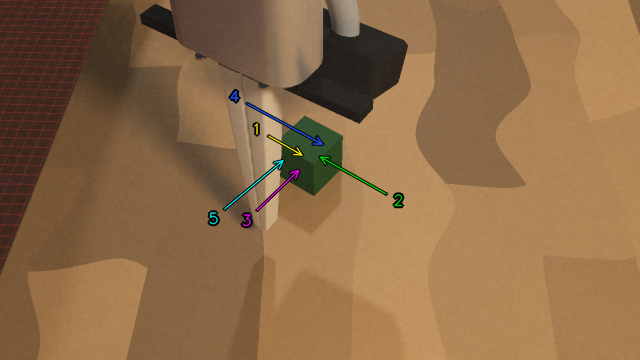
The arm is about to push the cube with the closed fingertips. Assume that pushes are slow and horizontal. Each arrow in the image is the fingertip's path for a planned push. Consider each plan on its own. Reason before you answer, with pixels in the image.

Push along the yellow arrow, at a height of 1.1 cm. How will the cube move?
Center of mass: (309, 155)
Path: (268, 135) to (301, 154)
The line of the push goes through the center of mass.
That leaves almost no lever to turn it.
Answer: It slides along with almost no turn.

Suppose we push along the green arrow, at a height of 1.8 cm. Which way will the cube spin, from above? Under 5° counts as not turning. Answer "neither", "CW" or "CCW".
Center of mass: (309, 155)
Path: (386, 194) to (320, 157)
The line of the push goes through the center of mass.
That leaves almost no lever to turn it.
Answer: neither

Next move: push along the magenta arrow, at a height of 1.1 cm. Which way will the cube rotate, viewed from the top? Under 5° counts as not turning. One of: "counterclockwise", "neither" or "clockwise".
Center of mass: (309, 155)
Path: (256, 210) to (298, 170)
The line of the push goes through the center of mass.
That leaves almost no lever to turn it.
Answer: neither
